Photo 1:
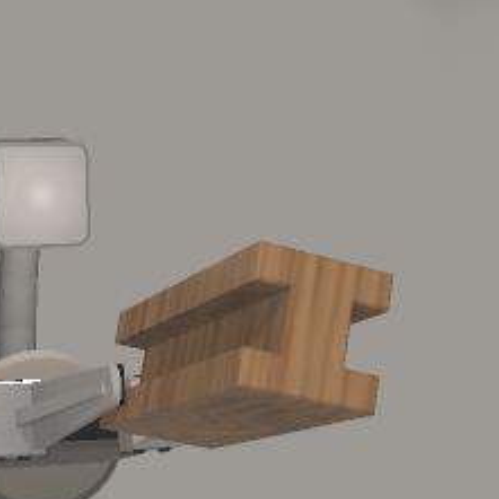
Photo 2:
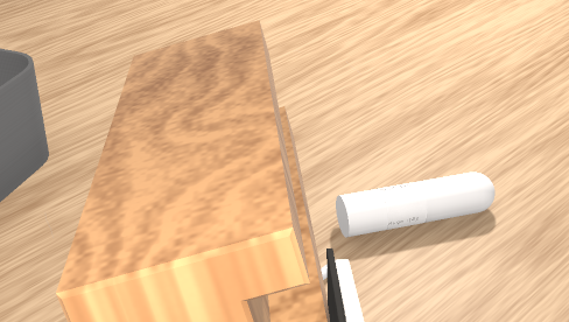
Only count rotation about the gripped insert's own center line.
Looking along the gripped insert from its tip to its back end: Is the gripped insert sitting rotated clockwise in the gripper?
Yes
